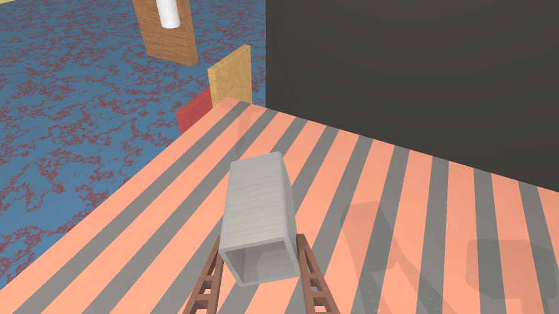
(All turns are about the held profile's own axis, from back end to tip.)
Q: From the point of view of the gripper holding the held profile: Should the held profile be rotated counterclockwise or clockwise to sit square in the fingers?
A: Clockwise

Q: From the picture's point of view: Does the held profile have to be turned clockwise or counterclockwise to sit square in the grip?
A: Clockwise

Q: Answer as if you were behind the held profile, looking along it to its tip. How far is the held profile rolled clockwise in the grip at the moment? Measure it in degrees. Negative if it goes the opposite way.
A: -16

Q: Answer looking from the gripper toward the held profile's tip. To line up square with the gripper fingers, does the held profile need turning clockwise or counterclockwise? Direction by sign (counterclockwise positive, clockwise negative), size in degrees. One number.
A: -16
